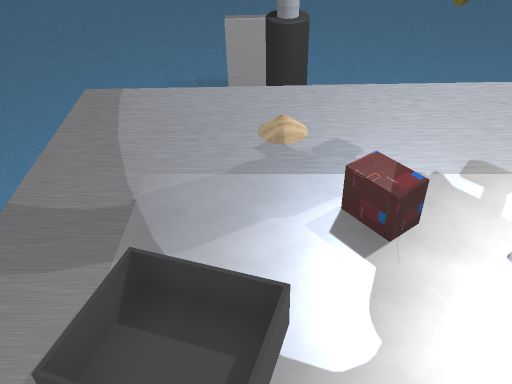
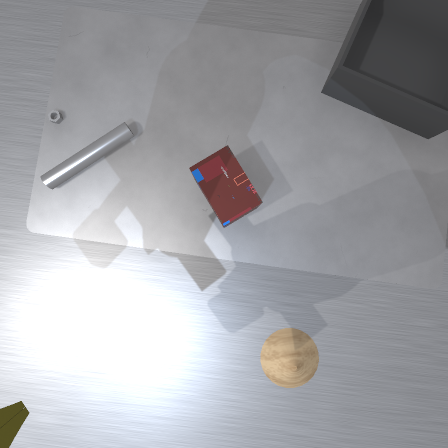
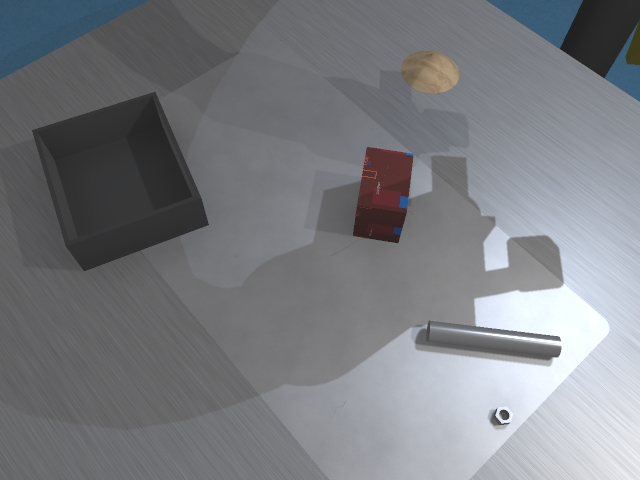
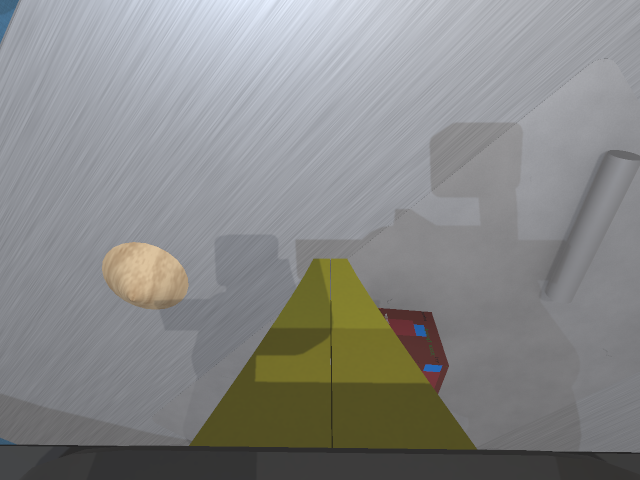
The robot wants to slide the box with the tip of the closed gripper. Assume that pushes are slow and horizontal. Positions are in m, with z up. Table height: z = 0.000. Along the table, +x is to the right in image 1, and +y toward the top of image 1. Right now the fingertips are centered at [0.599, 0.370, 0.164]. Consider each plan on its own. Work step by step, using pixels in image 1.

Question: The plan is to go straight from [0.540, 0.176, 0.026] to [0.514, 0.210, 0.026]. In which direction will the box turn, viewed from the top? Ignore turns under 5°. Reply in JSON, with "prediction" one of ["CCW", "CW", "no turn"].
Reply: Center of mass: [382, 194]
Path: [433, 218] to [397, 196]
Looking along the push, its line passes 0.010 m right of the center of mass.
Pushing on the right turns it counterclockwise.
Answer: {"prediction": "CCW"}

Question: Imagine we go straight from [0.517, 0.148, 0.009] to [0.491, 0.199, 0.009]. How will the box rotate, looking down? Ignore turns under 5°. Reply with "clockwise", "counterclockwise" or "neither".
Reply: Center of mass: [382, 194]
Path: [414, 253] to [374, 217]
Looking along the push, its line passes 0.014 m left of the center of mass.
Pushing on the left turns it clockwise.
Answer: clockwise

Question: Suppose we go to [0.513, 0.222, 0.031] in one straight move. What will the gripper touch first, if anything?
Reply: Path of the gripper's tip: [460, 4] to [394, 186]
Height above the table: 0.164 m to 0.031 m
After 0.197 m, a finger hits the box at [391, 158].
Answer: The box

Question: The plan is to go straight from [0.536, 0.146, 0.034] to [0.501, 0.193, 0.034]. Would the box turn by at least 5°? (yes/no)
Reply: Center of mass: [382, 194]
Path: [441, 234] to [389, 202]
Looking along the push, its line passes 0.011 m left of the center of mass.
Pushing on the left turns it clockwise.
Answer: yes

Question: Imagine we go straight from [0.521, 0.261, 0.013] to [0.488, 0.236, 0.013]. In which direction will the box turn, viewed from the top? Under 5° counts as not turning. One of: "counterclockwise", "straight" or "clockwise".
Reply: Center of mass: [382, 194]
Path: [390, 178] to [364, 192]
Looking along the push, its line passes 0.026 m right of the center of mass.
Pushing on the right turns it counterclockwise.
Answer: counterclockwise

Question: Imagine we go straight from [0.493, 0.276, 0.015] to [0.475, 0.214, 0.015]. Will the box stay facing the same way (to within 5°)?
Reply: Center of mass: [382, 194]
Path: [362, 168] to [355, 204]
Looking along the push, its line passes 0.024 m right of the center of mass.
Pushing on the right turns it counterclockwise.
Answer: No.
